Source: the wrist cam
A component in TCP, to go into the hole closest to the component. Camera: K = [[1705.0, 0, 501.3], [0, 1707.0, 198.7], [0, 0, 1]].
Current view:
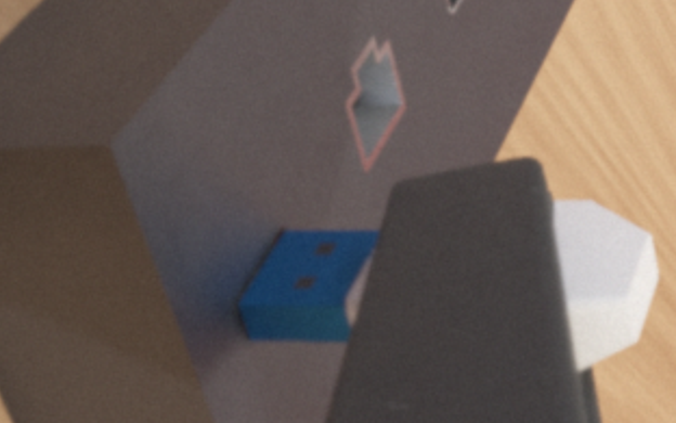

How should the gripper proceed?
It's lined up and straight, so push it straight in.
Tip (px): x=267, y=284
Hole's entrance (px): x=265, y=282
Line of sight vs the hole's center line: 63°
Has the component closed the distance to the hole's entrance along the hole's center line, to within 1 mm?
Yes
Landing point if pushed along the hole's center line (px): x=265, y=284
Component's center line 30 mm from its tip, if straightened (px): x=568, y=285
